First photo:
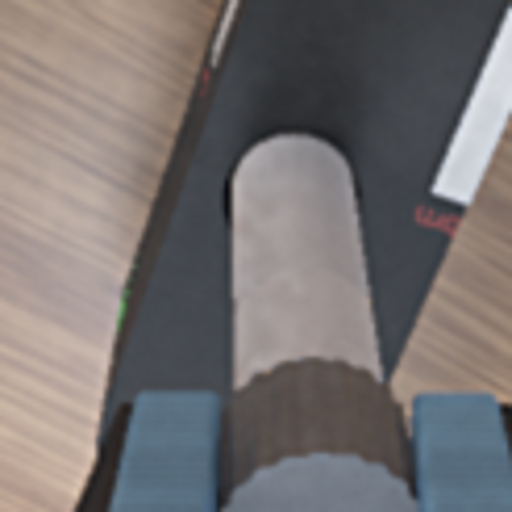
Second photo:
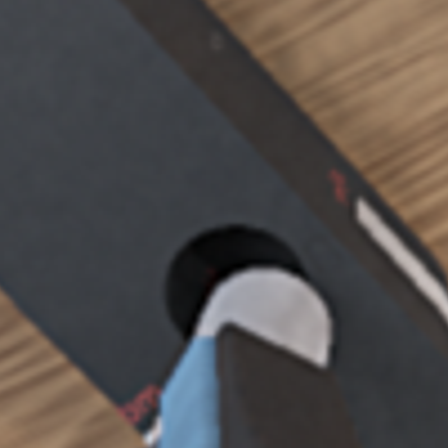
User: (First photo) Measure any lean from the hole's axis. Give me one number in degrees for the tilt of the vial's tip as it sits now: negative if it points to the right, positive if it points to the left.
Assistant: +1.6°

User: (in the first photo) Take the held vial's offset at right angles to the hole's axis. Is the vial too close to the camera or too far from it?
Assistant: Too close

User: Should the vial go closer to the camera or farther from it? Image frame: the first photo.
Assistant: Farther

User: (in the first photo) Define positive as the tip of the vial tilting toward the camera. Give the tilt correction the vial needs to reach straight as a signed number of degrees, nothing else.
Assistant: -5.2

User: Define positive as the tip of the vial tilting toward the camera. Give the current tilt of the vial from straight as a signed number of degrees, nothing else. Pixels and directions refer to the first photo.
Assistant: 5.2

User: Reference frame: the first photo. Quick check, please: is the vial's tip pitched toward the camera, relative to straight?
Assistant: Yes
